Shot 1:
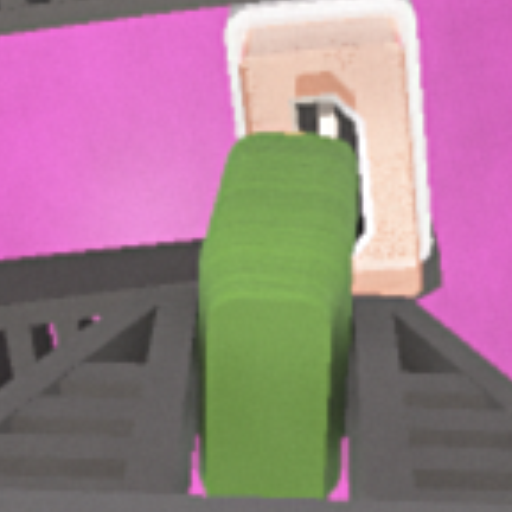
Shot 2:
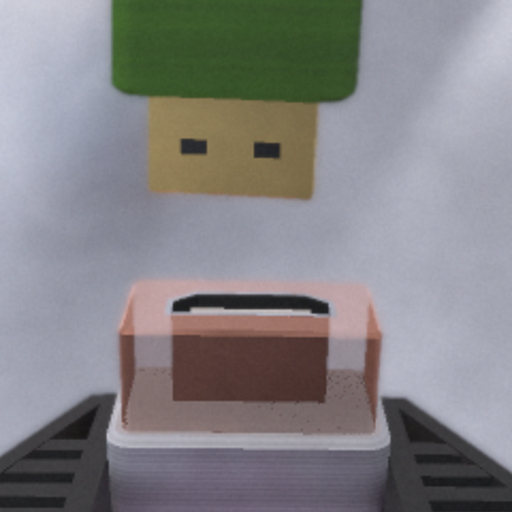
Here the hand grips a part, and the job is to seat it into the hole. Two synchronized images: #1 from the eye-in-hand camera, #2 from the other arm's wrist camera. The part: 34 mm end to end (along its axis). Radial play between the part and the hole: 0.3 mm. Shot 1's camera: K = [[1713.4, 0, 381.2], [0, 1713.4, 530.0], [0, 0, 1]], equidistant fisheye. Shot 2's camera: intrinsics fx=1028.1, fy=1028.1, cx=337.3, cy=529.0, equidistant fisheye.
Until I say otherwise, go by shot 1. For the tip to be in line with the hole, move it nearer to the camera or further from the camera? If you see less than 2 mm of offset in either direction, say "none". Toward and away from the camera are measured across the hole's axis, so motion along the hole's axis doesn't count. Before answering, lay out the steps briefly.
Shot 1: tip at (295, 214), hole at (332, 180)
Shot 2: tip at (233, 189), hole at (250, 303)
Let g be the gap along the axis, d the offset away from shot 1's camera, and s the offset to the right in shot 1
s ≈ -3.2 mm
In shot 1 it looks 2.5 mm out along the axis: 0.34 g + 0.94 d + 0.03 s = 2.5
In shot 2 it looks 10.0 mm out along the axis: 0.94 g - 0.03 d + 0.35 s = 10.0
Solving: g = 11.8 mm, d = -1.5 mm
Answer: none
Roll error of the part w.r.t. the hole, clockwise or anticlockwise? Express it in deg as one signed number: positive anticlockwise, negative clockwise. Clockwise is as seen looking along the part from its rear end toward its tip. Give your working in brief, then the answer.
Across its tip, its midline runs from (266, 212) to (323, 215)
Matched to the hole, that would run from (267, 216) to (323, 212)
So it's rolled about 8° clockwise
Answer: -8
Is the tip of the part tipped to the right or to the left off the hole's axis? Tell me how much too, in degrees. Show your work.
Tip at (295, 214)
30 mm back along its center line: (270, 383)
If it were straight, that would be at (292, 382)
The difference has a component of 22.2 px to the left
At about 15.67 px/mm, that's 22.2 / 15.67 = 1.4 mm
Its rear end leans asin(1.4 / 30) = 3° that way, so its tip points to the right
Answer: Right, 3 degrees
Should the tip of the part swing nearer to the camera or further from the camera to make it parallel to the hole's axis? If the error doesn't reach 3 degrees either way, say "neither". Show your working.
If it were straight, the part would be seen about 21° from end-on
It's seen about 21° from end-on
Its rear end leans 21 - 21 = 0°
Answer: neither
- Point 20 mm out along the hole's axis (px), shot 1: (336, 270)
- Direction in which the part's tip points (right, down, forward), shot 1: [0.01, -0.52, 0.85]
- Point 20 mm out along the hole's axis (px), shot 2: (256, 92)
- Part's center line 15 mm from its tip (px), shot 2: (237, 19)
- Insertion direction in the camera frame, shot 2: [-0.05, 0.84, 0.54]
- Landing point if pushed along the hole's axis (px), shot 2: (231, 315)
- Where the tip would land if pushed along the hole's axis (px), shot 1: (295, 165)
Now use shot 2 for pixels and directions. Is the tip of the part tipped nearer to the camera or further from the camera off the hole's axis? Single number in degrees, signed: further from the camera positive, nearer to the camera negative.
3
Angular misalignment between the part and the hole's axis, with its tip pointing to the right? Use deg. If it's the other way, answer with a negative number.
0
